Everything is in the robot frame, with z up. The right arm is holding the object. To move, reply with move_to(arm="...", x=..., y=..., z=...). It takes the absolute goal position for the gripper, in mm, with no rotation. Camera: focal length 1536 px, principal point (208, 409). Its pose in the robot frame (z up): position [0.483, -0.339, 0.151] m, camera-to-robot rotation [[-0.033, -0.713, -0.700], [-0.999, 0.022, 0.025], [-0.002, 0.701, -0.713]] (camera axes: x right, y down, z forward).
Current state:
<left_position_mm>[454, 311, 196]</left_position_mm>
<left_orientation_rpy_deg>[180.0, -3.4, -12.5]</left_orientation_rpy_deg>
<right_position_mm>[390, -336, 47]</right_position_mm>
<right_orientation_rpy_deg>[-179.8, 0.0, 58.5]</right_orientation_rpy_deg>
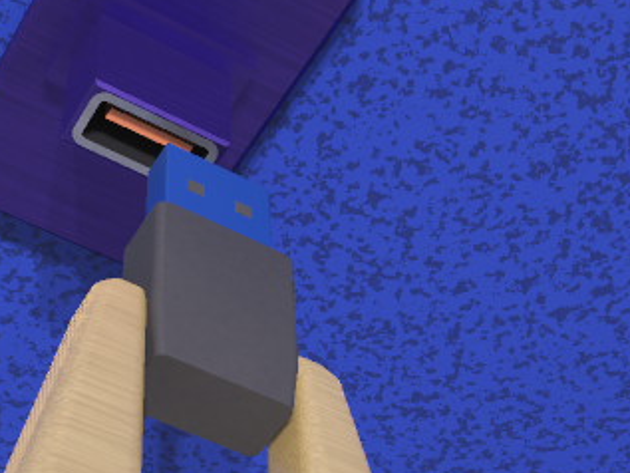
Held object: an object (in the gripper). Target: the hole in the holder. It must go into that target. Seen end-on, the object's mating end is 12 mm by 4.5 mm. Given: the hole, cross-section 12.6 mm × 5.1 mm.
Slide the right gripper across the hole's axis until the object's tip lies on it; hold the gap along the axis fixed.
move_to(arm="right", x=392, y=-330, z=47)
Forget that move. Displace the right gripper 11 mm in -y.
move_to(arm="right", x=390, y=-347, z=47)
